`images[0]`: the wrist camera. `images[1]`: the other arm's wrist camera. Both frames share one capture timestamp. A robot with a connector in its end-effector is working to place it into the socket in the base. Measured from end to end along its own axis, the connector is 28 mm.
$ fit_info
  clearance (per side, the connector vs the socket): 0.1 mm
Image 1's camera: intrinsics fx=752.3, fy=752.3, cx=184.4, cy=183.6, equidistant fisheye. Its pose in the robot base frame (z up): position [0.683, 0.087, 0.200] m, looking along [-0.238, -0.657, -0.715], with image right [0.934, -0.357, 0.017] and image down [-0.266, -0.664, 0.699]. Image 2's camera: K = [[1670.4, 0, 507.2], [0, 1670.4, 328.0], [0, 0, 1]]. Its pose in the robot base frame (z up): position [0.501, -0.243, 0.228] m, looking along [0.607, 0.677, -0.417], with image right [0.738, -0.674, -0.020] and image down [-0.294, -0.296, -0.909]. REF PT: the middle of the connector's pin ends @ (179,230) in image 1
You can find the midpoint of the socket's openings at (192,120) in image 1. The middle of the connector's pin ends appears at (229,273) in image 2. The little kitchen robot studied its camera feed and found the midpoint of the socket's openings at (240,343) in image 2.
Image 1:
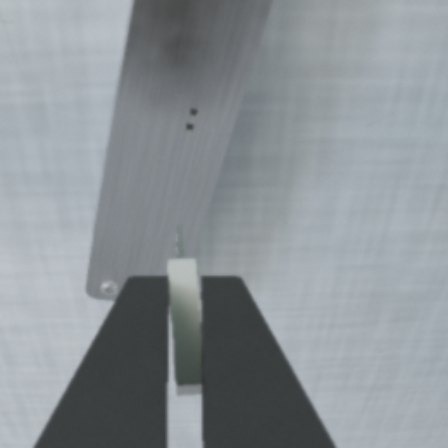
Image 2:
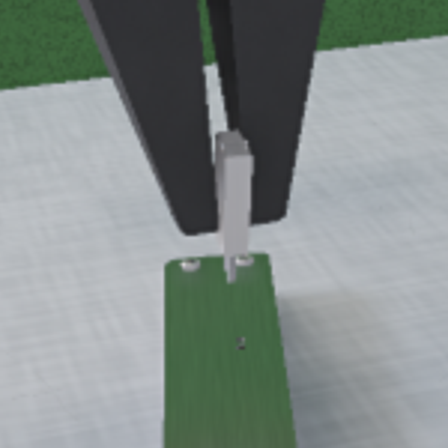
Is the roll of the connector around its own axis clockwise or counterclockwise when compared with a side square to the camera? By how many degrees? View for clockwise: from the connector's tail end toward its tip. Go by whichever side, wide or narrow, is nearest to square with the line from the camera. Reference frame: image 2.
Unclear from this view: probably between 32.0° clockwise and 22.0° counterclockwise. A closer look or another angle would help.

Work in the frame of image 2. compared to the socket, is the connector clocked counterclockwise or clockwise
counterclockwise

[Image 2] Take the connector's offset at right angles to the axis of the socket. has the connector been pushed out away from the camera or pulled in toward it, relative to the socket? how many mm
pulled in toward the camera, 10 mm

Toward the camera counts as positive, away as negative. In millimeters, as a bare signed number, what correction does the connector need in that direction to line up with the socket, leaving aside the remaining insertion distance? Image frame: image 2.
-10

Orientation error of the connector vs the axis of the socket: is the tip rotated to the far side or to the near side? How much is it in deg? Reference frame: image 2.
16.4° to the far side

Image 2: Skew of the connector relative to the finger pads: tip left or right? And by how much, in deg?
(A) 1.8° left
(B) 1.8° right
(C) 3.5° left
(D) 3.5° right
C

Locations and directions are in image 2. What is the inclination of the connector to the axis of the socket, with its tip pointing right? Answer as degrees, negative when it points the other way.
-5.8
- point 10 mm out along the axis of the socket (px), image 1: (193,157)
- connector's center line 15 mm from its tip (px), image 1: (184,312)
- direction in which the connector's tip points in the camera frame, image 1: [-0.06, -0.88, 0.48]
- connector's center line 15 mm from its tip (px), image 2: (231,206)
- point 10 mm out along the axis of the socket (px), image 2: (235,295)
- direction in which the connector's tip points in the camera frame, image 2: [-0.13, 0.76, 0.63]
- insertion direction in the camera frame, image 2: [0.02, 0.91, 0.42]
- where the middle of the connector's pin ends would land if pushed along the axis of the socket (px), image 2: (238,365)
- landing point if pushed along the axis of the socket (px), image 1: (178,158)

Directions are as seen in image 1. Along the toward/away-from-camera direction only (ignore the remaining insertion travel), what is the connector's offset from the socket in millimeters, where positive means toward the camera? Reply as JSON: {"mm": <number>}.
{"mm": -9}
